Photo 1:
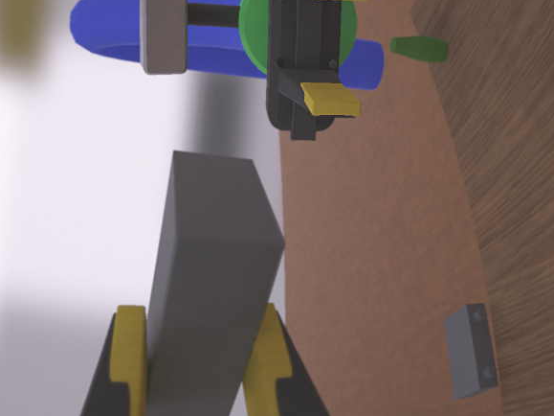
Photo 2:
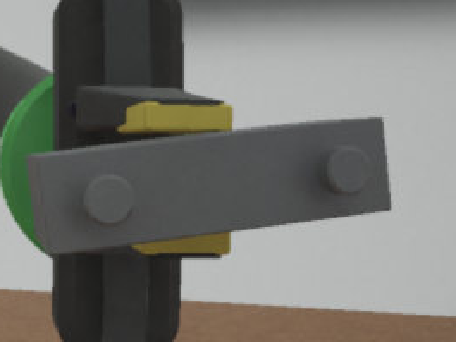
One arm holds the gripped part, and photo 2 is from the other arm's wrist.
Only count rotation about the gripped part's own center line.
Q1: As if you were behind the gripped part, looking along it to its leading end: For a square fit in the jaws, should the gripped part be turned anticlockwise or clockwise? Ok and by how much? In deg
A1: 7.8° anticlockwise

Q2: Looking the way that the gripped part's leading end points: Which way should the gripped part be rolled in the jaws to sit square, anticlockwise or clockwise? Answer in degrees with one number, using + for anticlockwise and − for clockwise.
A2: 7.8

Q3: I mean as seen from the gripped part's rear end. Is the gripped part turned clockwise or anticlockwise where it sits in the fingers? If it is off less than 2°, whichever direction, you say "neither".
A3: Clockwise

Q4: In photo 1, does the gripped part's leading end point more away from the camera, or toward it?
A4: Away

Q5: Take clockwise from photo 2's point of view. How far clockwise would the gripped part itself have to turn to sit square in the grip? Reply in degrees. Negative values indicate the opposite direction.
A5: 7.8

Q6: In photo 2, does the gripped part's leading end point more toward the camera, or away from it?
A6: Toward
